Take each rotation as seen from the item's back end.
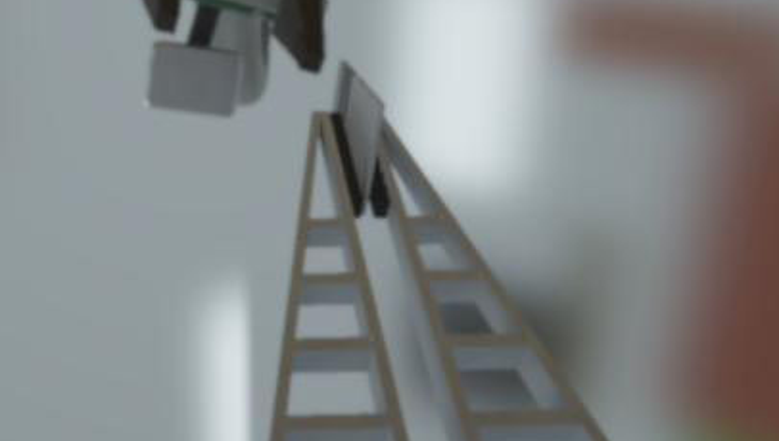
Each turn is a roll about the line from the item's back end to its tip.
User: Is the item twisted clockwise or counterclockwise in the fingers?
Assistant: clockwise

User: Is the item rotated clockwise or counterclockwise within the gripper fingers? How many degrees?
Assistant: 9° clockwise
